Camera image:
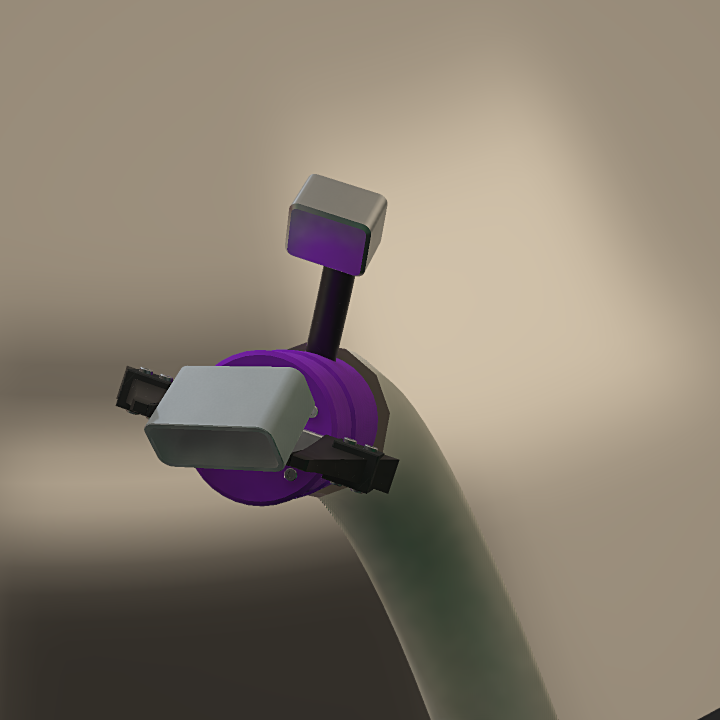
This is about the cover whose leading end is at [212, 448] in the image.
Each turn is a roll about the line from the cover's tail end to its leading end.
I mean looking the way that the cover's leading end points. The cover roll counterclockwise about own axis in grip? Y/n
no

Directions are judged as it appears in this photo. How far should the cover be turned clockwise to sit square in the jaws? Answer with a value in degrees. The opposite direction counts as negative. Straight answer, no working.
24

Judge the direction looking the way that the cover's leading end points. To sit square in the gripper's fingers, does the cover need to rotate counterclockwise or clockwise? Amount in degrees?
counterclockwise, 24°
